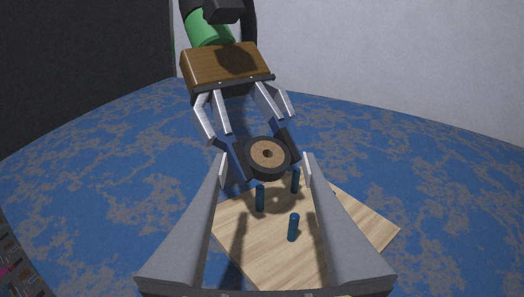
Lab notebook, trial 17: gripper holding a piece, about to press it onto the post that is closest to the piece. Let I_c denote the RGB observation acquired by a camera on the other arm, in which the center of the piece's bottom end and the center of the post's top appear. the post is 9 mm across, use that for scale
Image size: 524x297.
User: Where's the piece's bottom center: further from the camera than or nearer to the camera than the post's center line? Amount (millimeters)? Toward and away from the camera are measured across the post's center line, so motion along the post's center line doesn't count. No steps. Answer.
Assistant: Nearer, 1.9 mm

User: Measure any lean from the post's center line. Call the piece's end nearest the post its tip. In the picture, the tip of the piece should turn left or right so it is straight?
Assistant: right

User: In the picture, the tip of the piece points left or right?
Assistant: left

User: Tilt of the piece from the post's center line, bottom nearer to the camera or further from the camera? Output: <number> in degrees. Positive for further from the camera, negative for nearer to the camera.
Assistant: 19
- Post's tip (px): (260, 186)
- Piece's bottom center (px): (264, 162)
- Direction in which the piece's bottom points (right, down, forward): [-0.20, 0.64, 0.74]
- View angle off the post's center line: 51 degrees
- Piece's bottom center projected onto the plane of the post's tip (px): (263, 187)
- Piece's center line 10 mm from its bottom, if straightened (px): (264, 153)
